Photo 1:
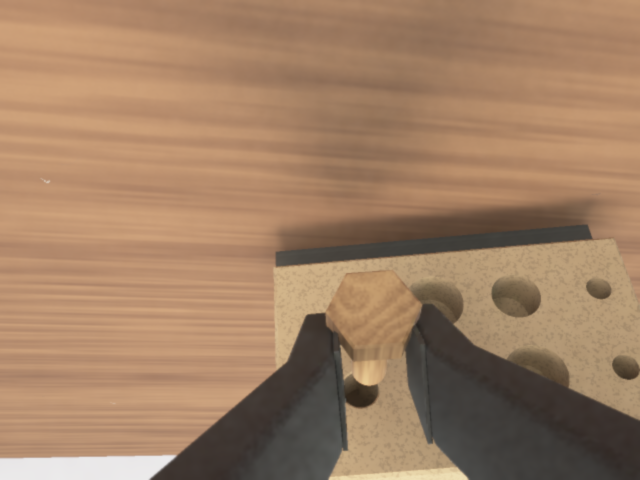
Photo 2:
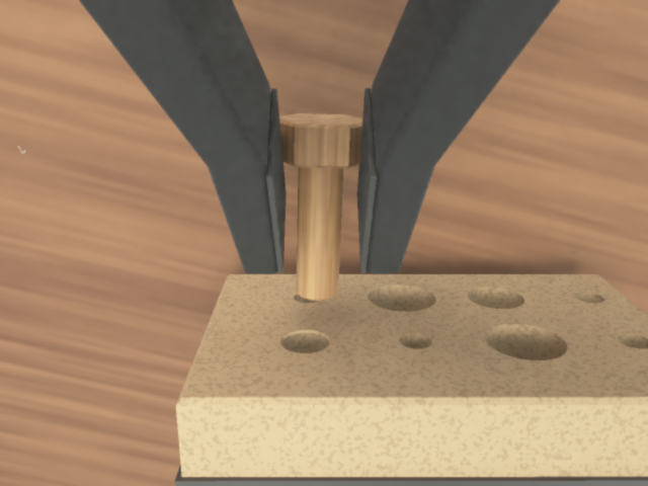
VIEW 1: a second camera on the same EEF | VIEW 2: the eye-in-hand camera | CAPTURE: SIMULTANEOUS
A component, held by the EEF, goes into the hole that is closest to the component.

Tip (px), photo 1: (368, 368)
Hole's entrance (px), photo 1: (360, 388)
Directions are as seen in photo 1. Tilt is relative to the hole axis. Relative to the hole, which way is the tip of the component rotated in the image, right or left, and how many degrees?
Left, 2 degrees
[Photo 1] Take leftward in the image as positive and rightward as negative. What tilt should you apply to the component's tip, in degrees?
-2°
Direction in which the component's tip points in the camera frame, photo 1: [0.04, 0.53, 0.85]
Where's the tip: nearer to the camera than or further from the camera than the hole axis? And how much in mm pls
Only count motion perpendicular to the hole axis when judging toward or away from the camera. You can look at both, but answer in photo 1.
Further, 1.6 mm
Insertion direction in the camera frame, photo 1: [0.07, 0.53, 0.85]
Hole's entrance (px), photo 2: (305, 341)
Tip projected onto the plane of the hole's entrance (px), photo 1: (368, 382)
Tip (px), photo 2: (317, 292)
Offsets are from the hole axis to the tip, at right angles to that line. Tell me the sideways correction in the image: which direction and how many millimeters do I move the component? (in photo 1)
Left, 2.1 mm
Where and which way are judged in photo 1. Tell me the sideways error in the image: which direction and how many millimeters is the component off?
Right, 2.1 mm
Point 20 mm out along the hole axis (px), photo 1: (359, 358)
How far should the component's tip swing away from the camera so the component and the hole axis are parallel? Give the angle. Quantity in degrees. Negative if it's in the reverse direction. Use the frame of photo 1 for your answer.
0
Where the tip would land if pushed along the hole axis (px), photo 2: (317, 337)
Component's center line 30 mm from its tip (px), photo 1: (373, 313)
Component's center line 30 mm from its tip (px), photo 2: (321, 134)
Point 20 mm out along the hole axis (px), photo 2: (304, 243)
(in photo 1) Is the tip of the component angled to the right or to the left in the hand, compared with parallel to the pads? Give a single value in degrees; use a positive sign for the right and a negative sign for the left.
-2
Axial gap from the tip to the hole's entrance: 9.5 mm
